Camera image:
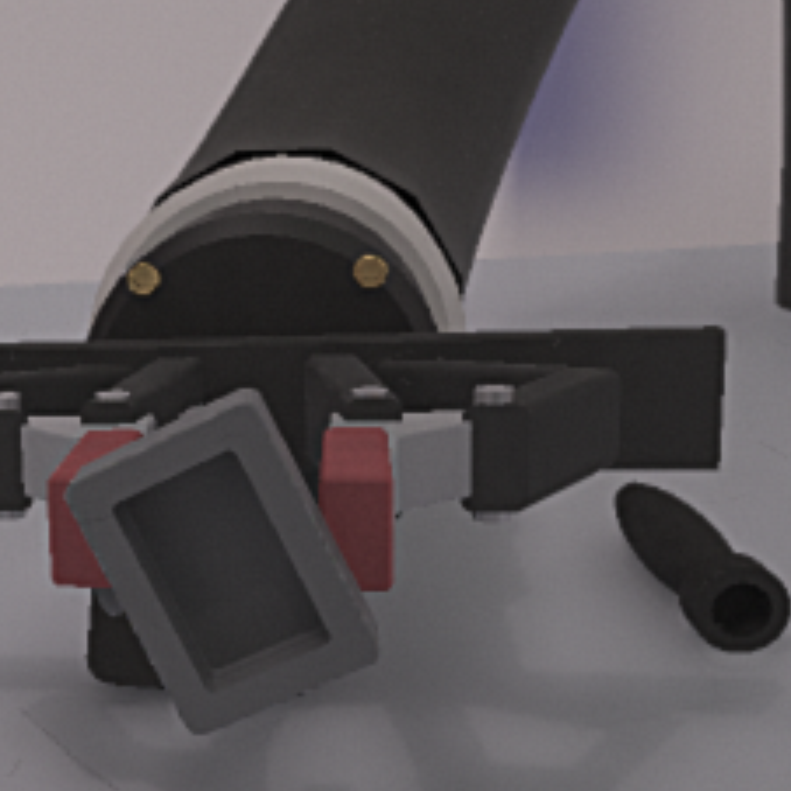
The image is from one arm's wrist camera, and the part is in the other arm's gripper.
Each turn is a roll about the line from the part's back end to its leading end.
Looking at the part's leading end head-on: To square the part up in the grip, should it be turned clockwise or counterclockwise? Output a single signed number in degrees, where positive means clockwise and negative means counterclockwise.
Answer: 26

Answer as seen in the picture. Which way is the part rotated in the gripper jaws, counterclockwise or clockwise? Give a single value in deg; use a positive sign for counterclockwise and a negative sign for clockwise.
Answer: 26
